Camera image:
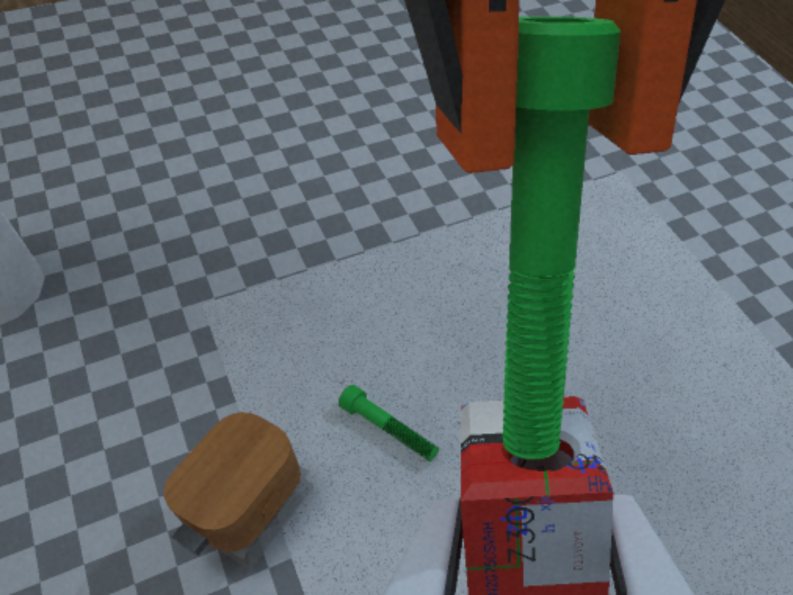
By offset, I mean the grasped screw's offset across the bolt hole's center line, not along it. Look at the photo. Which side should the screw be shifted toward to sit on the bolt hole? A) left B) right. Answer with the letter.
B

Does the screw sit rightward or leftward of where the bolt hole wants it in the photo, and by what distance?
Leftward, 1.7 mm

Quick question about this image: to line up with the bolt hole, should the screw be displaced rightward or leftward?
It should be displaced rightward.

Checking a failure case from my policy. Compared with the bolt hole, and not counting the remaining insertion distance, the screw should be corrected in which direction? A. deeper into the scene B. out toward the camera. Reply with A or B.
A

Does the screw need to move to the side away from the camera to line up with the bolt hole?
Yes

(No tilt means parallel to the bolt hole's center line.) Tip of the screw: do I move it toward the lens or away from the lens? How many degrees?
Toward the lens, 4°

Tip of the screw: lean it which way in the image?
Right

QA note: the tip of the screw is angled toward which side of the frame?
Left

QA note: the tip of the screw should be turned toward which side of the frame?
Right
